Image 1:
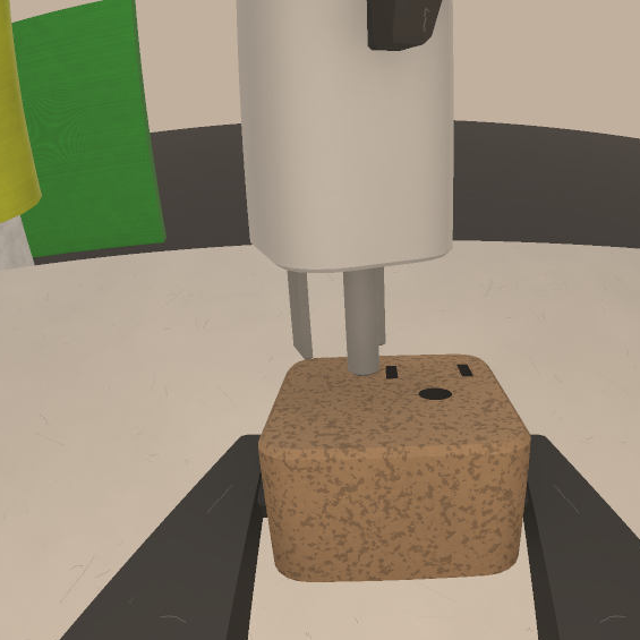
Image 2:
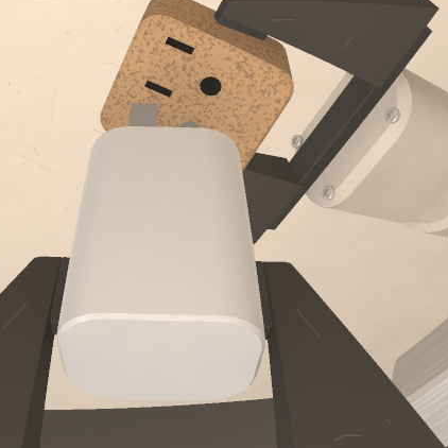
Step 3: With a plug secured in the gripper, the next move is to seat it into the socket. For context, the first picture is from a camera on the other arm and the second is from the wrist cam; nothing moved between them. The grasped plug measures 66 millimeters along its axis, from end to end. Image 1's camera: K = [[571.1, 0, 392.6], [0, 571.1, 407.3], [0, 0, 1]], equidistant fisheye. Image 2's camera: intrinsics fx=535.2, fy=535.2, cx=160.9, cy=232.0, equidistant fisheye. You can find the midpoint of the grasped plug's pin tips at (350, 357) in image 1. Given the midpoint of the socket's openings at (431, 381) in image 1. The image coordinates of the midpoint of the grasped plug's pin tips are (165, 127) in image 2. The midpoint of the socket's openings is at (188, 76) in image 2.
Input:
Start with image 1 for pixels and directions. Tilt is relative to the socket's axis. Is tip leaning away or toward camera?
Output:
away

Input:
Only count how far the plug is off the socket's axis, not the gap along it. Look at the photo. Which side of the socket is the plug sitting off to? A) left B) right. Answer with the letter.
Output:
A

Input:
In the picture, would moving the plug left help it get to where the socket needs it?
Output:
No

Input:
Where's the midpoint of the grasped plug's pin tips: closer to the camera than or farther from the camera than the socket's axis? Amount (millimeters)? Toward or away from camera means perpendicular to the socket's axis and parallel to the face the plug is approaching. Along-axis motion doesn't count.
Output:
1 mm closer

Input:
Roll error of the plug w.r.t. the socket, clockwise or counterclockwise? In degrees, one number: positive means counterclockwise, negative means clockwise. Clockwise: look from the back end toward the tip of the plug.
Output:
22

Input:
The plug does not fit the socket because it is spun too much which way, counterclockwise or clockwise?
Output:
counterclockwise
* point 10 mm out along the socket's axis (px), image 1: (431, 321)
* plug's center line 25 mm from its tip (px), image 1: (343, 201)
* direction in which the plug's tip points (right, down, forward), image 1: [0.02, 0.88, 0.48]
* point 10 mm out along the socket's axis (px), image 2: (185, 95)
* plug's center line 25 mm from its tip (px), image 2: (164, 193)
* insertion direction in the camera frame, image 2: [0.12, -0.66, 0.74]
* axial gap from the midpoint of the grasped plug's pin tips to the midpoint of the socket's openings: 5 mm
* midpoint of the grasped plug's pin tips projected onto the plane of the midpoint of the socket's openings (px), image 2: (167, 118)
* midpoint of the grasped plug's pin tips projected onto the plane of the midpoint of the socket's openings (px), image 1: (351, 383)

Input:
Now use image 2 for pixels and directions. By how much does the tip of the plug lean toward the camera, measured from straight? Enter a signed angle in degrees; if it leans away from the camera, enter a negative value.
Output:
2°
